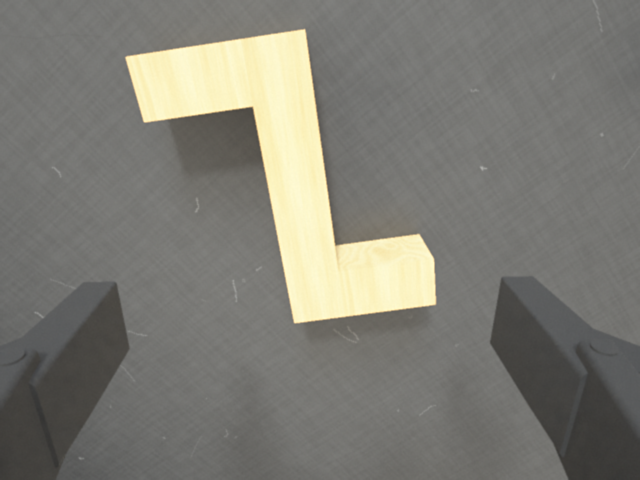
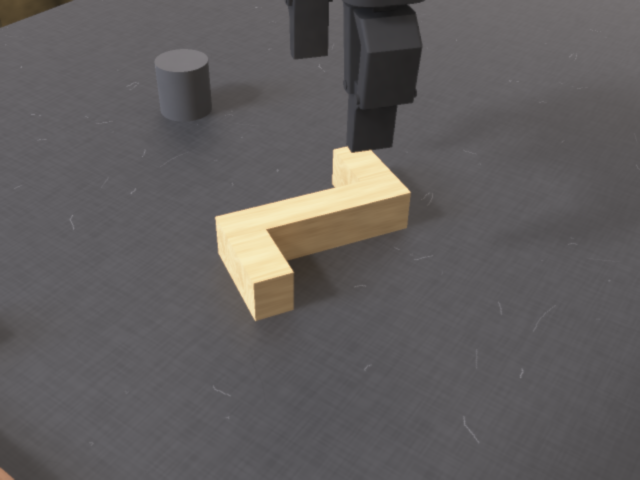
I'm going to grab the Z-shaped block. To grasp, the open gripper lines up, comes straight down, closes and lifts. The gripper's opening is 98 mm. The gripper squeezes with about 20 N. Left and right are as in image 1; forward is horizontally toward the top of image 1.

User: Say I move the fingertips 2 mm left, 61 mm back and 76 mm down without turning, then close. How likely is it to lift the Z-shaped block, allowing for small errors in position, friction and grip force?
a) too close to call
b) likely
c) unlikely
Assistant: c

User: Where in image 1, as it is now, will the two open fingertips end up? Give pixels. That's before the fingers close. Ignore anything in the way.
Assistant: [201, 339] and [410, 336]

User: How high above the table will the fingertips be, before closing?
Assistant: 17 mm

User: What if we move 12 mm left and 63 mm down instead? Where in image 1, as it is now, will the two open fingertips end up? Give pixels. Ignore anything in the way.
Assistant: [154, 228] and [405, 226]

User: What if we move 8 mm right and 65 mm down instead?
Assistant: [206, 226] and [454, 223]

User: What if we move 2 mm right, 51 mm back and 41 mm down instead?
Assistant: [191, 371] and [441, 367]

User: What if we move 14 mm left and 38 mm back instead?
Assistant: [96, 428] and [428, 421]
